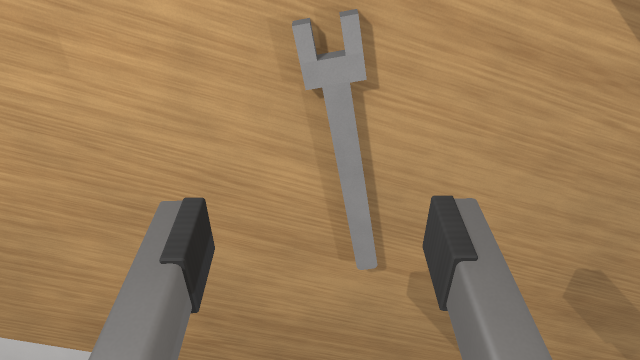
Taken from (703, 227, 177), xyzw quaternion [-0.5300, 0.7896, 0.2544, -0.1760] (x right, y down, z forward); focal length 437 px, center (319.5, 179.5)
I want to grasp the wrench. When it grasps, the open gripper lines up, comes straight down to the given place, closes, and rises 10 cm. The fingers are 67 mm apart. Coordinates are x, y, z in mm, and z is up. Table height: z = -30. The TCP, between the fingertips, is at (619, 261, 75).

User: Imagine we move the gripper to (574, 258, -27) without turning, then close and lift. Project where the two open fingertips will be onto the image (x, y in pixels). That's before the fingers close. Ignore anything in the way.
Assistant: (293, 154) and (414, 153)

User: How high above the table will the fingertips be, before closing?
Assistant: 3 mm

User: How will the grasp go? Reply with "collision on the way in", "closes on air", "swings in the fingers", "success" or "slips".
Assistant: success
